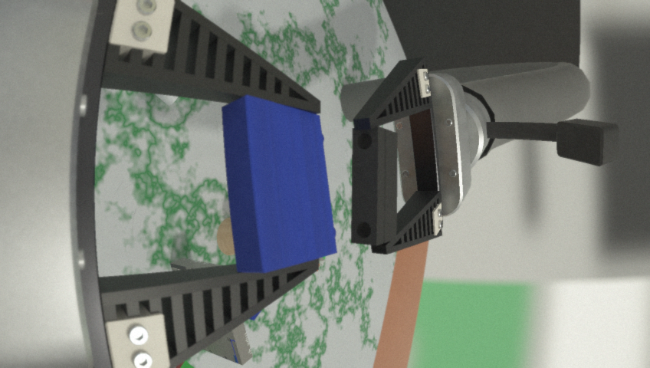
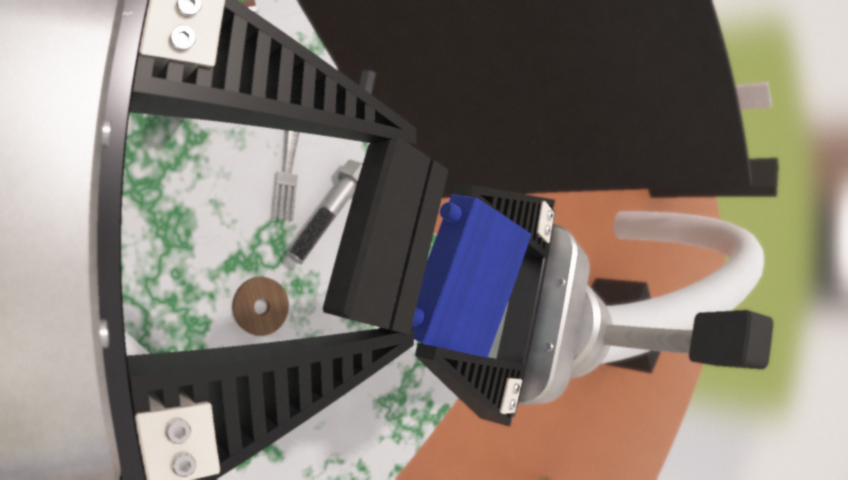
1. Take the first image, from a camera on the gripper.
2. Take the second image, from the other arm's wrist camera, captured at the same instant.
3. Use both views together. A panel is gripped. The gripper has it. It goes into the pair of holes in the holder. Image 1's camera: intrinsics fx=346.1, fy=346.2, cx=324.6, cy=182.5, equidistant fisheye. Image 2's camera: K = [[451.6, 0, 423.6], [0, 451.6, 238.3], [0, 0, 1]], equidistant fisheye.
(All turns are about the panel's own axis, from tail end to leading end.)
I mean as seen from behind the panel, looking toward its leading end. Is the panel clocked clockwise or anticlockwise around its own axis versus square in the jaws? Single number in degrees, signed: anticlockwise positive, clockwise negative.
9

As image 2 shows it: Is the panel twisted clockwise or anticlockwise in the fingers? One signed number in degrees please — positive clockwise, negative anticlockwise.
9

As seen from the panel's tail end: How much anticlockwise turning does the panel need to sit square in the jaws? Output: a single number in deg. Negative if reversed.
-9

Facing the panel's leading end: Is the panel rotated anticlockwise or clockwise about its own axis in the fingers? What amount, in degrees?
9° clockwise
